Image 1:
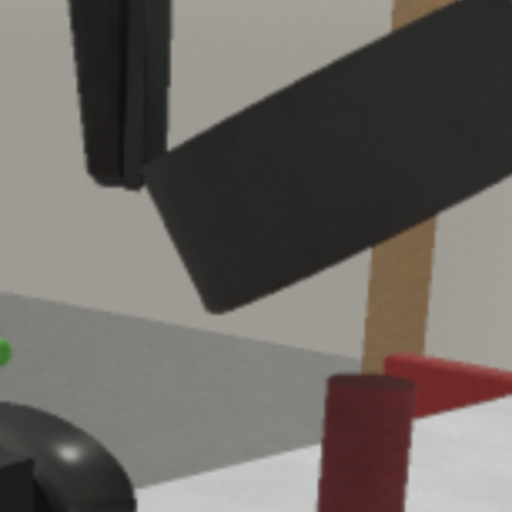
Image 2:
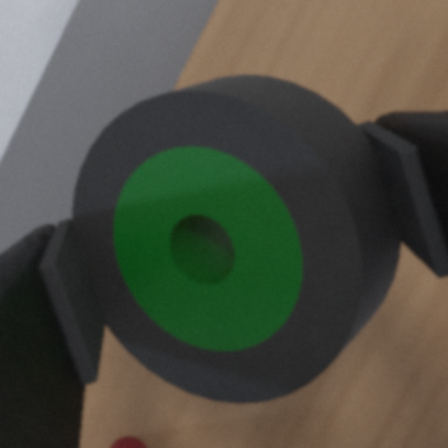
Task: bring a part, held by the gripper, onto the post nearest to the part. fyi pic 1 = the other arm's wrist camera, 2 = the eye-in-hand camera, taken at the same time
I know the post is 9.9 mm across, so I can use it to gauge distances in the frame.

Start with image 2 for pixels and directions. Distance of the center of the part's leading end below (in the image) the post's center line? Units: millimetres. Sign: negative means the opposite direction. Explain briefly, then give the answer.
Leading end at [256, 216], post at [270, 264]
Gap along the axis ≈ 15.6 mm
Pushed straight on, it lands at [248, 202]
Its miss has a component of 61.1 px toward the top of the picture
Scale that way ≈ 5.62 px/mm
Offset = 61.1 / 5.62 = 10.9 mm
Final answer: -10.9
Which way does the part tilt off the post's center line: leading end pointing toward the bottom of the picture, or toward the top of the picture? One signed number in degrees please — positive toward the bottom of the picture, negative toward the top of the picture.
-8
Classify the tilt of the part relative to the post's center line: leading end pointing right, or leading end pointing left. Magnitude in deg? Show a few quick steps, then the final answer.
Leading end at [256, 216]
10 mm back along its center line: [227, 233]
If it were straight, that would be at [261, 226]
The difference has a component of 33.2 px left
At about 6.86 px/mm, that's 33.2 / 6.86 = 4.8 mm
Its rear end leans asin(4.8 / 10) = 29° that way, so its leading end points right
Final answer: 29° right
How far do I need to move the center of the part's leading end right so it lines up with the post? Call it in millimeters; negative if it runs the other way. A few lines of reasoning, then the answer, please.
Leading end at [256, 216], post at [270, 264]
Gap along the axis ≈ 15.6 mm
Pushed straight on, it lands at [248, 202]
Its miss has a component of 22.3 px left
Scale that way ≈ 5.75 px/mm
Offset = 22.3 / 5.75 = 3.9 mm
Final answer: 3.9
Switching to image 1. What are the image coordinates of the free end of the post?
[371, 381]
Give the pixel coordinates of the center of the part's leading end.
[387, 228]
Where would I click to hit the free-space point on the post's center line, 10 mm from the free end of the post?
[379, 291]
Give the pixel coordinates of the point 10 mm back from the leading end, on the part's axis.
[349, 147]
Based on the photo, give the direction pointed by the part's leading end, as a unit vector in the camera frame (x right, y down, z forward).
[0.45, 0.88, 0.16]
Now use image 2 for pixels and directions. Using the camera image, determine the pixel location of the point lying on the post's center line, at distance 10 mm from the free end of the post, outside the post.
[276, 276]
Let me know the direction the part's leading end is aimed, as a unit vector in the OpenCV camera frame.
[0.57, -0.18, 0.80]
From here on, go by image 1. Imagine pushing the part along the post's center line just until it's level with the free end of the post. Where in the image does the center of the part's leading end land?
[375, 363]
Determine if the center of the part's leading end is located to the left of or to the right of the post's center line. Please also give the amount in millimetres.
0.2 mm right
